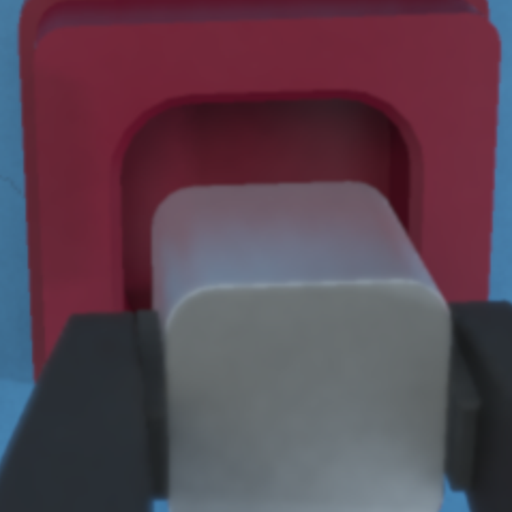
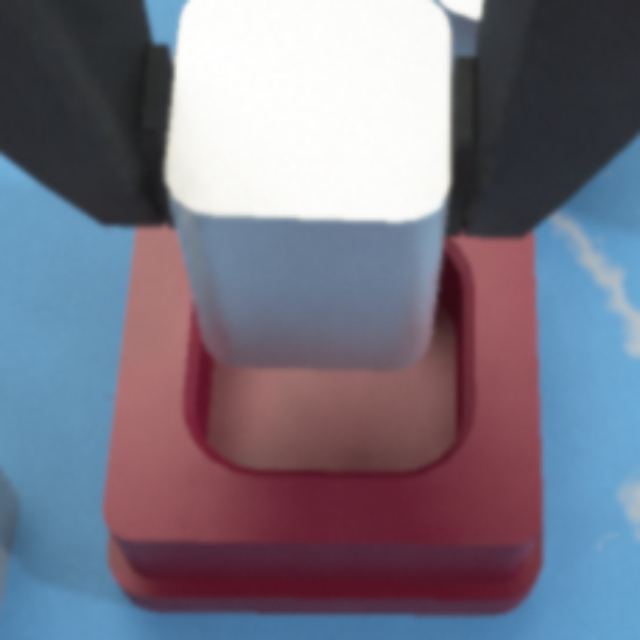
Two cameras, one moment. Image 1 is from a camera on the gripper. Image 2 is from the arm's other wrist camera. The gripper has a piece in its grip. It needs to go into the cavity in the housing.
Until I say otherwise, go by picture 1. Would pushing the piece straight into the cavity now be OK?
Yes. It's lined up and straight, so guide it straight in.
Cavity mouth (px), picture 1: (266,244)
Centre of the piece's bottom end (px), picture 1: (271,298)
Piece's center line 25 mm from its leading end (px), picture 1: (301,397)
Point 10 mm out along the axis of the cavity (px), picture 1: (275,275)
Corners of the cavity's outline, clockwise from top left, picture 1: (118,108), (415,98), (405,374), (125,382)
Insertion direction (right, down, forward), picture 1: [0.01, -0.37, 0.93]
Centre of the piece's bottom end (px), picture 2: (320,267)
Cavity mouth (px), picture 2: (333,340)
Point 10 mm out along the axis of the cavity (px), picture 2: (331,300)
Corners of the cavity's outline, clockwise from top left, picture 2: (209,221), (463,229), (465,469), (187,464)
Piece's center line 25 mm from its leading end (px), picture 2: (313,125)
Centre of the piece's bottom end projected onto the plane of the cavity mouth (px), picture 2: (323,339)
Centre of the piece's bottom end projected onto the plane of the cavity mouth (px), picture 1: (255,244)
